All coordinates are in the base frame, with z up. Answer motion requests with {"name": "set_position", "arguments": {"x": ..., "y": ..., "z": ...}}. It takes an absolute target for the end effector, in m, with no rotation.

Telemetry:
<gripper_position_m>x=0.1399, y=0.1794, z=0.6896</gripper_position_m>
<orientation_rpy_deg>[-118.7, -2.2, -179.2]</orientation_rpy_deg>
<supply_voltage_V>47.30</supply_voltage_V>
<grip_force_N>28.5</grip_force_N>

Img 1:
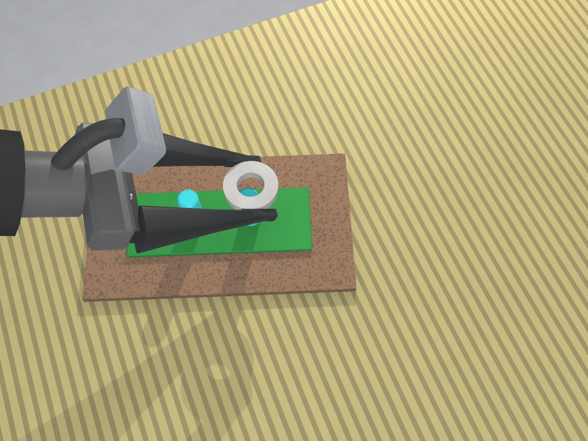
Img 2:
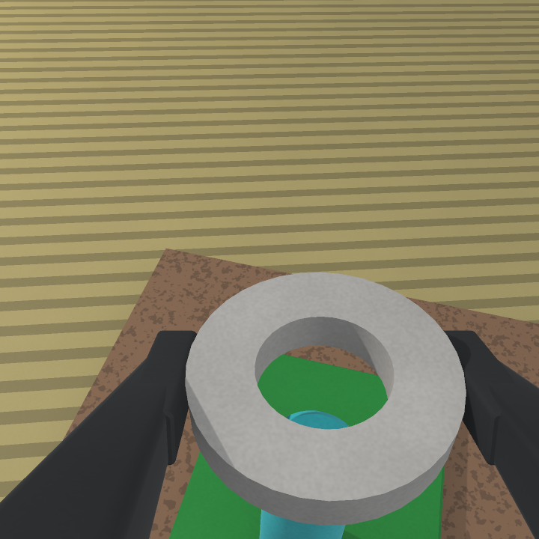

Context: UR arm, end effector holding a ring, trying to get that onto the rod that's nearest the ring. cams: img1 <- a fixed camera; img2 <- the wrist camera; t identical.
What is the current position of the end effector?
x=0.1399, y=0.1794, z=0.6896
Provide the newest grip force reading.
28.5 N
